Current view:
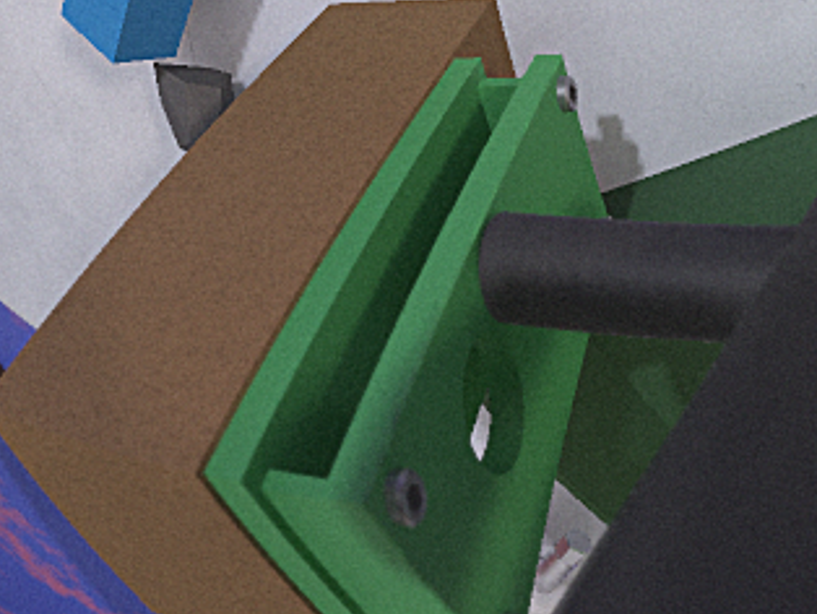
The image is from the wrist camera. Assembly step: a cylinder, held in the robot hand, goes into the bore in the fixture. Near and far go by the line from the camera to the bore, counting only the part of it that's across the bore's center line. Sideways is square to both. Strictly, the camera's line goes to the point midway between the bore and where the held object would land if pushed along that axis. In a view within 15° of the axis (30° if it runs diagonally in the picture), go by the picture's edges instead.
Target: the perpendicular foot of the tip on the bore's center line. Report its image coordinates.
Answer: (502, 403)
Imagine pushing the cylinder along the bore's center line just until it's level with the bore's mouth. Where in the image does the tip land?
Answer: (498, 267)
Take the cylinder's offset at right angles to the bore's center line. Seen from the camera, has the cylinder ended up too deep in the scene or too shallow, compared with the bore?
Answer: Too deep
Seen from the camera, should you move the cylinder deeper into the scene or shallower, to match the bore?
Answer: Shallower
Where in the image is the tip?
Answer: (505, 267)
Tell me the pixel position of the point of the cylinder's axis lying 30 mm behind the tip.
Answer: (698, 282)
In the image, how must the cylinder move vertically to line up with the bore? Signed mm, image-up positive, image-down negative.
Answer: -19.9 mm
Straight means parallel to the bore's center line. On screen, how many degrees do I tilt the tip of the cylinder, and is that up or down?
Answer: 5.3°, down
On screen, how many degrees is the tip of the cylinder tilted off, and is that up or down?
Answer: 5.3°, up
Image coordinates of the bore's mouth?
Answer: (495, 402)
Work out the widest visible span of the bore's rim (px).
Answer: 144 px
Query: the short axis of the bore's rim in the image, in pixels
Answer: 60 px
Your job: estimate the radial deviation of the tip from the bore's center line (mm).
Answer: 20.4 mm
